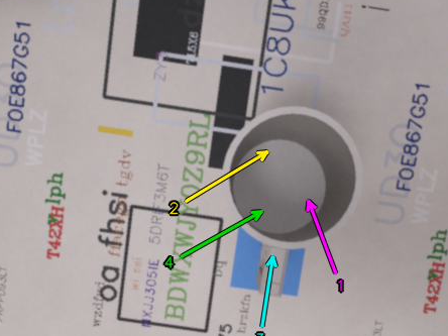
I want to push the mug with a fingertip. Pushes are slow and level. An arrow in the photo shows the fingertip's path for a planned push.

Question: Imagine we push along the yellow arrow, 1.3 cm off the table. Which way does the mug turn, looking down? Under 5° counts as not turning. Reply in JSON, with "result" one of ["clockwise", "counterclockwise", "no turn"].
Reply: {"result": "clockwise"}

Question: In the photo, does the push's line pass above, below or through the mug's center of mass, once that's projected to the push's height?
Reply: Above it

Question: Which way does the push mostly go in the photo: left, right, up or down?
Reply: right

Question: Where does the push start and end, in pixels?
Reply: From [186, 201] to [266, 152]
